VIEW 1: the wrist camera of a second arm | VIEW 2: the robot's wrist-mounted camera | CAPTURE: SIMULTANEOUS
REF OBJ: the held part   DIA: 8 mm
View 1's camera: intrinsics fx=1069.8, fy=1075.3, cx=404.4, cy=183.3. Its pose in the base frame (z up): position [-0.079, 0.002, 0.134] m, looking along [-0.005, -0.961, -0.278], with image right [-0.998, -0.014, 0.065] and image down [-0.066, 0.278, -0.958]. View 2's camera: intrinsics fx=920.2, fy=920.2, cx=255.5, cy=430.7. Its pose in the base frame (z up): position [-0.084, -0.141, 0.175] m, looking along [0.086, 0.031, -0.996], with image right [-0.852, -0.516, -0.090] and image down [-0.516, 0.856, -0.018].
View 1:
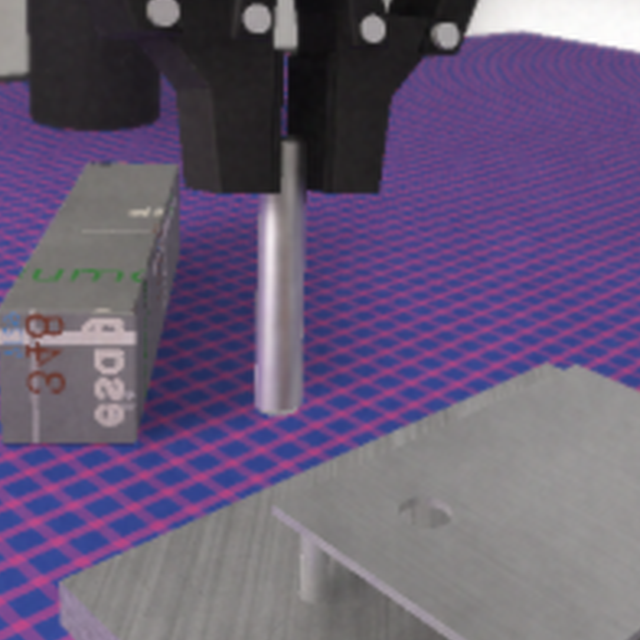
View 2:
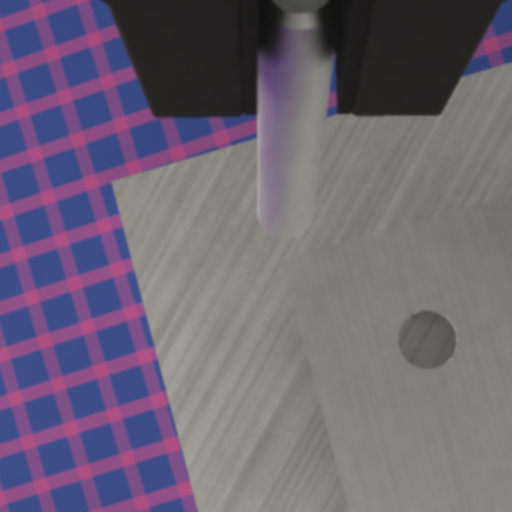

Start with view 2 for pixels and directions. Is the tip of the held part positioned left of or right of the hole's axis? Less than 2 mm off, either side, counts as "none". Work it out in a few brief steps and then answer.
Tip at (285, 216), hole at (427, 339)
Gap along the axis ≈ 16.5 mm
Pushed straight in, it lands at (291, 242)
Its miss has a component of 136.4 px left
Scale that way ≈ 6.27 px/mm
Offset = 136.4 / 6.27 = 21.8 mm
=> Left

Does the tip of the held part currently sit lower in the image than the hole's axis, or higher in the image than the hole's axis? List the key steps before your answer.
Tip at (285, 216), hole at (427, 339)
Gap along the axis ≈ 16.5 mm
Pushed straight in, it lands at (291, 242)
Its miss has a component of 99.3 px up in the image
Scale that way ≈ 6.21 px/mm
Offset = 99.3 / 6.21 = 16.0 mm
=> Higher

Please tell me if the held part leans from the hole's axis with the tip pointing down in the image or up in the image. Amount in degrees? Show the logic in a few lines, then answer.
Tip at (285, 216)
30 mm back along its center line: (293, 93)
If it were straight, that would be at (269, 149)
The difference has a component of 57.3 px up in the image
At about 8.89 px/mm, that's 57.3 / 8.89 = 6.4 mm
Its top leans asin(6.4 / 30) = 12° that way, so its tip points down in the image
=> Down, 12 degrees

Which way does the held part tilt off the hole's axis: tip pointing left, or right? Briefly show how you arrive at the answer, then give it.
Tip at (285, 216)
30 mm back along its center line: (293, 93)
If it were straight, that would be at (269, 149)
The difference has a component of 23.1 px right
At about 8.93 px/mm, that's 23.1 / 8.93 = 2.6 mm
Its top leans asin(2.6 / 30) = 5° that way, so its tip points left
=> Left
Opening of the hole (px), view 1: (426, 512)
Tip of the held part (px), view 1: (277, 410)
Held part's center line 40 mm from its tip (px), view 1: (283, 178)
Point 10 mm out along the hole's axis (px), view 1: (430, 461)
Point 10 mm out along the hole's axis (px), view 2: (434, 331)
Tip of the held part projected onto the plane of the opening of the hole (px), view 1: (274, 494)
